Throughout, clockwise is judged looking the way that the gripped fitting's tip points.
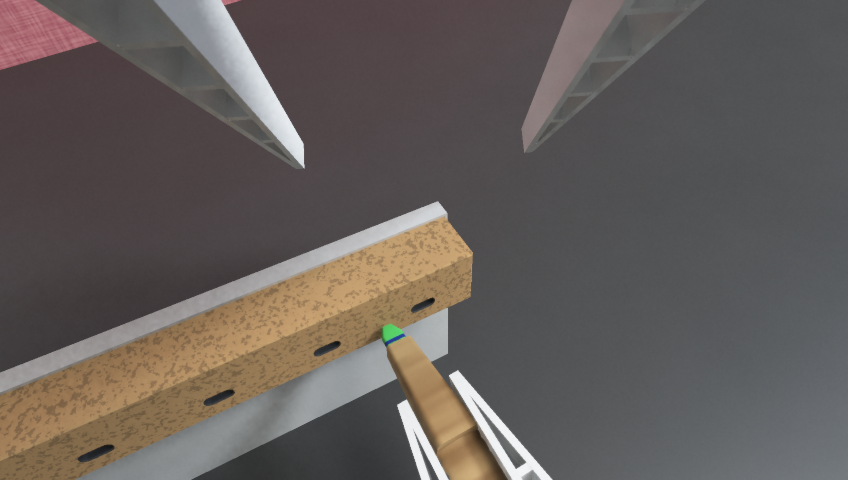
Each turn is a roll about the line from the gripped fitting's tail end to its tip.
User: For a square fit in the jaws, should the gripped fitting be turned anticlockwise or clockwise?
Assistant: anticlockwise
